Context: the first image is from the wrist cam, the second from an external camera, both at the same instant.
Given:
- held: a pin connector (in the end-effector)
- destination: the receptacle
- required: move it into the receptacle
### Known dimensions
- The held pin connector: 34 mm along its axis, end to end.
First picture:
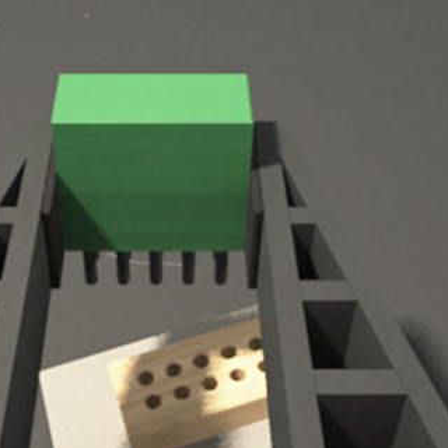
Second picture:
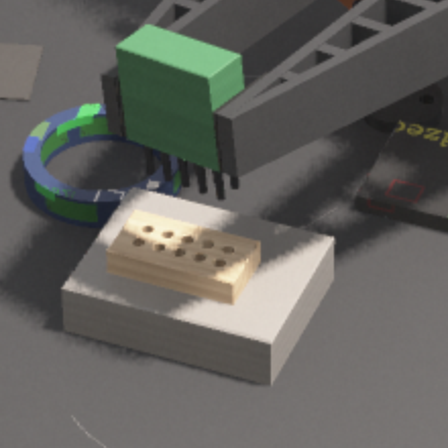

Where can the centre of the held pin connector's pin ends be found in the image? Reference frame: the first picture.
(156, 268)
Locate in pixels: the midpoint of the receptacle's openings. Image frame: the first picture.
(205, 371)
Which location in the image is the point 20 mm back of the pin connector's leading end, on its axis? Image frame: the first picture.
(154, 174)
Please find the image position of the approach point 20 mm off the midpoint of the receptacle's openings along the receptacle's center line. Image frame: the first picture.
(193, 293)
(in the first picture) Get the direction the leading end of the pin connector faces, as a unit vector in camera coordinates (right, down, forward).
[0.00, 0.77, 0.64]
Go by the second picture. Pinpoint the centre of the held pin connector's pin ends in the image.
(192, 179)
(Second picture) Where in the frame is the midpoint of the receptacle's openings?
(183, 245)
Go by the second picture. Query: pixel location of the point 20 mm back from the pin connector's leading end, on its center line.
(183, 104)
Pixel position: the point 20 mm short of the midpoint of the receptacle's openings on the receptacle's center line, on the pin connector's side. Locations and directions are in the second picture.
(181, 177)
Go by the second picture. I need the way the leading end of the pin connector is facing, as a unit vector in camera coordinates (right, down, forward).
[0.09, 0.79, 0.61]
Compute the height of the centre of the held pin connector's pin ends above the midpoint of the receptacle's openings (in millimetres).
23.6
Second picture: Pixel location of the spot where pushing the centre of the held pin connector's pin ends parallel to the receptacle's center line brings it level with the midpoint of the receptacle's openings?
(194, 260)
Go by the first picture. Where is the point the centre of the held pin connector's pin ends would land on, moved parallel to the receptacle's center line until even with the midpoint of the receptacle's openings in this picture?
(174, 360)
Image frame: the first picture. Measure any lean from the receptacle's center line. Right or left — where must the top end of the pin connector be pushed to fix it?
It must be pushed to the left.
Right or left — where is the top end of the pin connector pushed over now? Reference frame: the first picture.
It is pushed over to the right.
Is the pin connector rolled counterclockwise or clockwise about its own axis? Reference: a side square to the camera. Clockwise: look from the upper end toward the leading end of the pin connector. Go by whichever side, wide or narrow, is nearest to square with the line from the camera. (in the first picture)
clockwise
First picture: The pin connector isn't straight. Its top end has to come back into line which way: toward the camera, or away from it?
away
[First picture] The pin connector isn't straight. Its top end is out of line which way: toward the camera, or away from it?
toward
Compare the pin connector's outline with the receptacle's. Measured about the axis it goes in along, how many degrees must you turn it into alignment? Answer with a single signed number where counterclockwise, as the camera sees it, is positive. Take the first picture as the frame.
+16 degrees
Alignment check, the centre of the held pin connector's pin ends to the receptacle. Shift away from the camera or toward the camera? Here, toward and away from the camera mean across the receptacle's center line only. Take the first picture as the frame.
toward
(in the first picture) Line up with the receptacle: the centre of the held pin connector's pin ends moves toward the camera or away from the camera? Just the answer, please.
toward
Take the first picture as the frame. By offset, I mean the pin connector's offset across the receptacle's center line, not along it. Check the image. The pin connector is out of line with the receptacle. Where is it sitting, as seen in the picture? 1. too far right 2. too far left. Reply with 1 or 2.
2
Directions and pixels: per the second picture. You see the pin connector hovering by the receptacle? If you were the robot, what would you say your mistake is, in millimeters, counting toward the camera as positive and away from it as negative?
+5.6 mm
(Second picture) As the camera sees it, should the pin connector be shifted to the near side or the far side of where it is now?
the far side
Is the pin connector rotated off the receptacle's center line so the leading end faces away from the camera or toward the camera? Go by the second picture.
toward
